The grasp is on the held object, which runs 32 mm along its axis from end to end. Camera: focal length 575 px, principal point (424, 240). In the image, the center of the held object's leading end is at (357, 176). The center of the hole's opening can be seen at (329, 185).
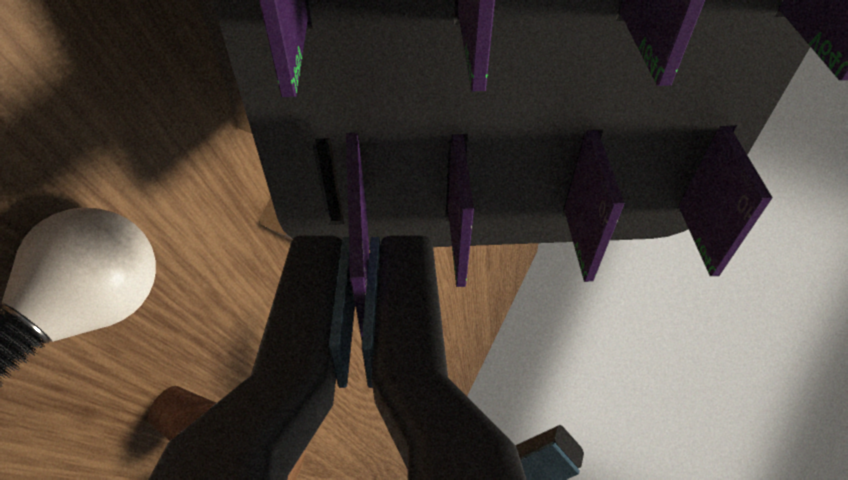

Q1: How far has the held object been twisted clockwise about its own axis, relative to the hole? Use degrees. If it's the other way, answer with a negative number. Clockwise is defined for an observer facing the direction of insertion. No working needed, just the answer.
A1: 0.0

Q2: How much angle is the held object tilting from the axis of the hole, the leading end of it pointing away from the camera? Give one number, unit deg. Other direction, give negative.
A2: -2.3

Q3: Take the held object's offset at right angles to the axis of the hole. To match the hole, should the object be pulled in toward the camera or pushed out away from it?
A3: Pushed out

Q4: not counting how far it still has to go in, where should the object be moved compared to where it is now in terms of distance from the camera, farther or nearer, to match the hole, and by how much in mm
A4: farther, 6.7 mm

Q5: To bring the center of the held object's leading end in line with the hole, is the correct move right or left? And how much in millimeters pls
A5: 5.6 mm left

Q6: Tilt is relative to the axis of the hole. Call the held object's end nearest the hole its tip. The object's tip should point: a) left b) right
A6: b
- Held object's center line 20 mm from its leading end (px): (360, 258)
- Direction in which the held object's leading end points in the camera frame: [-0.10, -0.80, 0.59]
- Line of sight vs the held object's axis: 46.9°
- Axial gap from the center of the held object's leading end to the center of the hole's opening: 3.7 mm
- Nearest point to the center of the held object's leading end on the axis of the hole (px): (328, 198)
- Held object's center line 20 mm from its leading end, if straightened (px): (354, 255)
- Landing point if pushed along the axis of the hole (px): (357, 163)
